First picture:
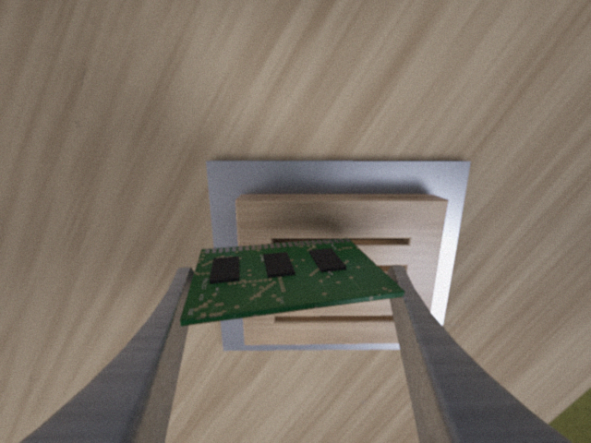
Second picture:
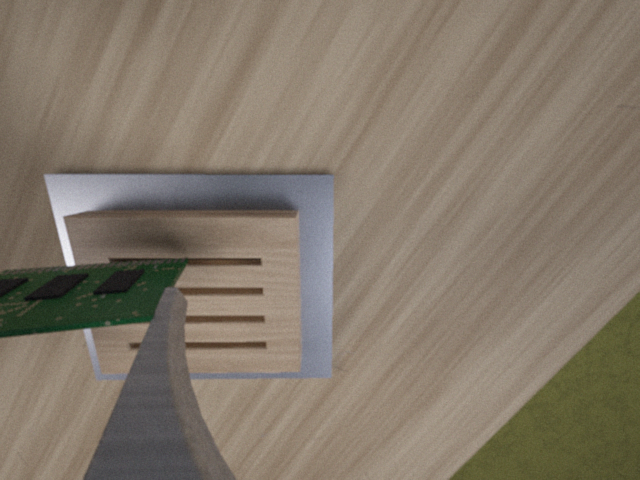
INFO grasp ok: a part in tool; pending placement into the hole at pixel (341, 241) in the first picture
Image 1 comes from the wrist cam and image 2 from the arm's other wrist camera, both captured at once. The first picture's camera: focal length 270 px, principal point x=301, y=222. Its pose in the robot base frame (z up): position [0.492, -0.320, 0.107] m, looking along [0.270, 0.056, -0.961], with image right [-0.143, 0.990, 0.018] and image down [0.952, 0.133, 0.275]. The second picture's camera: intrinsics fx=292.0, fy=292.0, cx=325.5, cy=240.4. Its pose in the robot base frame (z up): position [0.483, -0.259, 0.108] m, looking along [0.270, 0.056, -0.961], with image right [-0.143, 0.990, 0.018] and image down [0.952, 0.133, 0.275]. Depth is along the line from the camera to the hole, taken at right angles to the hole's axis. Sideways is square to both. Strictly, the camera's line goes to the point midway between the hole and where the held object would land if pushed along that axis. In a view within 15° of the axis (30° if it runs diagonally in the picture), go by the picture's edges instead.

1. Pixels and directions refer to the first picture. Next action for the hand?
Tilt the part's back end 11 deg left and 4 deg towards the camera, pivoting on its leading end. Move the part 21.7 mm right and 5.0 mm away from the camera. Then push it straight in.
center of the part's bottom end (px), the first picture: x=278, y=244
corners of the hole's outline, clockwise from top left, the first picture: x=272, y=238, x=410, y=238, x=409, y=244, x=272, y=245
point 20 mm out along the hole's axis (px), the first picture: x=352, y=265
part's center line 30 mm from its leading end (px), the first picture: x=297, y=294
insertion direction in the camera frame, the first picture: [-0.02, -0.27, 0.96]
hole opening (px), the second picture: x=186, y=261
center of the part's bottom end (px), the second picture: x=103, y=265
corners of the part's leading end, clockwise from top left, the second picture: x=8, y=269, x=186, y=257, x=186, y=261, x=10, y=274
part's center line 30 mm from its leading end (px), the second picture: x=34, y=319
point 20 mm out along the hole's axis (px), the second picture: x=153, y=287
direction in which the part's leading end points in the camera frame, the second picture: [-0.22, -0.31, 0.93]
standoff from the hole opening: 7.1 mm
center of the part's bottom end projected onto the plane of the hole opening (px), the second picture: x=118, y=257
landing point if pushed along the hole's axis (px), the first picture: x=280, y=237
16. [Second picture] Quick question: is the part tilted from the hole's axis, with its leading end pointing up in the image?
yes
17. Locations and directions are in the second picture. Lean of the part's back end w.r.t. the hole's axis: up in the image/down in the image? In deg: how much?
down, 8 deg
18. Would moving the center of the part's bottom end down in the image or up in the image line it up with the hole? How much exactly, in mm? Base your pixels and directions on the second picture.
down, 12.6 mm
